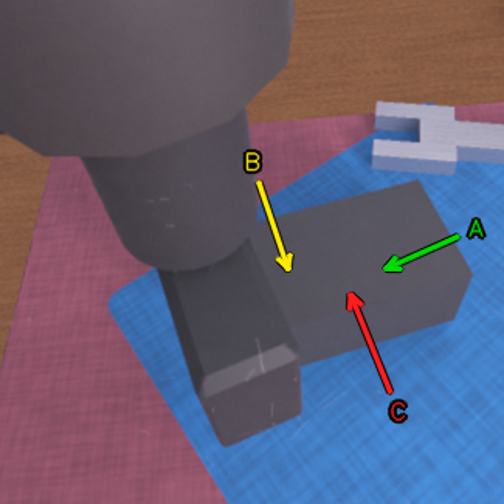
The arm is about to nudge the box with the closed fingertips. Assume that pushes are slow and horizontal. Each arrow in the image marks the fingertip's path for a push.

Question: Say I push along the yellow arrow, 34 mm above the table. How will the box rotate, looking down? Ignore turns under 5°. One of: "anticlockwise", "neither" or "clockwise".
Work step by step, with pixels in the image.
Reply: The push goes from (258, 182) to (288, 268).
In the image, it goes mostly down.
The center of mass is at (347, 274). Projected to the push's height, it's at (348, 266).
The push's line passes left of the center of mass.
Pushing down, left of the center of mass, turns it counterclockwise.
Answer: anticlockwise
